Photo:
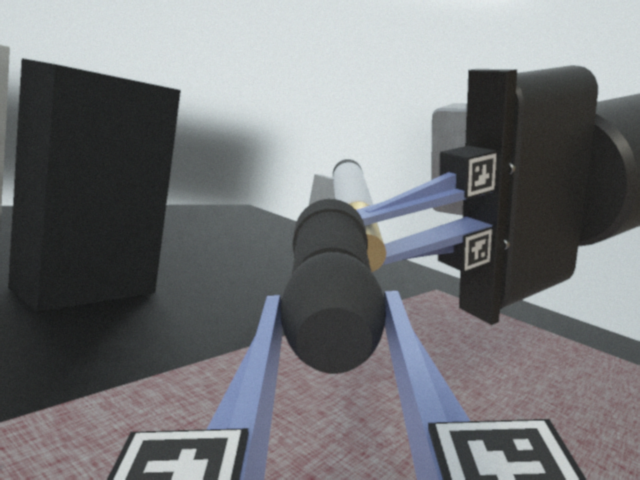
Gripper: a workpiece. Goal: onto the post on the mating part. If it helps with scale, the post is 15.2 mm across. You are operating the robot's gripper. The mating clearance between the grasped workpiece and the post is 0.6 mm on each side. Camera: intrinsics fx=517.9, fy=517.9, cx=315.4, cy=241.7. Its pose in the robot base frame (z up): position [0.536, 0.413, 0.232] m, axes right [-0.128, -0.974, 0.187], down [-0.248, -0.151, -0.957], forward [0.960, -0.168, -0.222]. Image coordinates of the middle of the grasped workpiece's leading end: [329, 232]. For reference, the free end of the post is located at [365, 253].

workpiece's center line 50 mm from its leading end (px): [332, 299]
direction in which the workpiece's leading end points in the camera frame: [0.01, -0.35, 0.94]
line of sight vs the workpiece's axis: 19°
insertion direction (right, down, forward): [0.01, -0.36, 0.93]
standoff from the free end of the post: 6.2 mm
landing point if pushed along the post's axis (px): [329, 226]
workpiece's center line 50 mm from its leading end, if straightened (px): [333, 301]
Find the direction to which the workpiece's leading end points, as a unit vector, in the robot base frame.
[0.98, -0.12, 0.13]
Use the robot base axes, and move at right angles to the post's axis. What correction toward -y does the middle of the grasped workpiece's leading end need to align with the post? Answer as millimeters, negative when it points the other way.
14.6
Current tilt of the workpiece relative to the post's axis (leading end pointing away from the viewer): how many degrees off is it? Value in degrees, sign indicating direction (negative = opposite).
1
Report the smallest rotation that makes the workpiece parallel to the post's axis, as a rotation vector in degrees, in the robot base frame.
[0, -1, 0]
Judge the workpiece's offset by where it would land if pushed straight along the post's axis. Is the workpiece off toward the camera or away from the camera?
toward the camera
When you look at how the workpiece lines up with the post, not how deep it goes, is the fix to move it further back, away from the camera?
Yes
